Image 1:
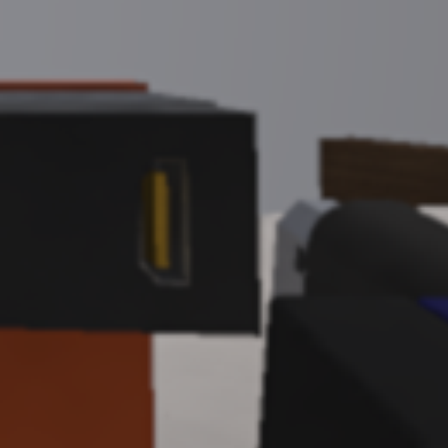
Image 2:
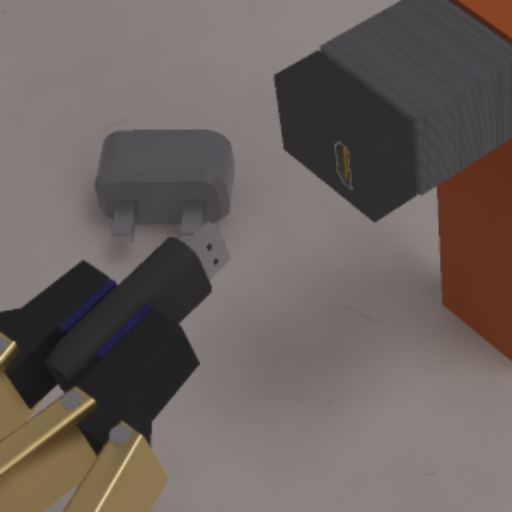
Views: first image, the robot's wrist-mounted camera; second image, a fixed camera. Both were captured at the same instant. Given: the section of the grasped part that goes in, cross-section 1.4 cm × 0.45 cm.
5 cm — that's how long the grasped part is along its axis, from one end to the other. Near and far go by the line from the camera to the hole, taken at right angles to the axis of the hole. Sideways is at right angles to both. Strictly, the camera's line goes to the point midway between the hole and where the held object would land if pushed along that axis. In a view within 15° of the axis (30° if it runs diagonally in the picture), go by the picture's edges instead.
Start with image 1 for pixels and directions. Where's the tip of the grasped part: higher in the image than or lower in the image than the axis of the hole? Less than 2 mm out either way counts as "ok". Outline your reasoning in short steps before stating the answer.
Tip at (296, 276), hole at (163, 221)
Gap along the axis ≈ 38.9 mm
Pushed straight in, it lands at (165, 211)
Its miss has a component of 10.2 px up in the image
Scale that way ≈ 8.28 px/mm
Offset = 10.2 / 8.28 = 1.2 mm
=> ok
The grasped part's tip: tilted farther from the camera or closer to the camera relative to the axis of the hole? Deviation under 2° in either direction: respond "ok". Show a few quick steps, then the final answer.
Tip at (296, 276)
10 mm back along its center line: (366, 324)
If it were straight, that would be at (349, 302)
The difference has a component of 27.0 px farther from the camera
At about 13.93 px/mm, that's 27.0 / 13.93 = 1.9 mm
Its rear end leans asin(1.9 / 10) = 11° that way, so its tip points closer to the camera
=> Closer
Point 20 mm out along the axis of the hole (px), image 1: (219, 251)
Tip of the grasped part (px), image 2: (218, 238)
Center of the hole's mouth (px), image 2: (343, 164)
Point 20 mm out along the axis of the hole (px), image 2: (280, 202)
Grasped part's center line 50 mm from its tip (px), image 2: (65, 385)
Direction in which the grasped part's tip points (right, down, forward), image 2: [0.58, -0.68, 0.45]
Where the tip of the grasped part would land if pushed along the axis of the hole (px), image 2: (343, 161)
